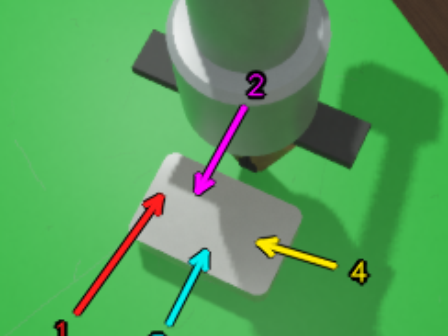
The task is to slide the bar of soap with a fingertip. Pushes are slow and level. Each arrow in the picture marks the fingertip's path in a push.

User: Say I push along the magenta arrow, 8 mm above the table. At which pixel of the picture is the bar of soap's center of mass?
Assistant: [216, 228]

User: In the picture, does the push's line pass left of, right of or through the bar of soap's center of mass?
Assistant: Left of it

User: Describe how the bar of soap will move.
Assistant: It slides, and turns counterclockwise by about 10° (seen from above).
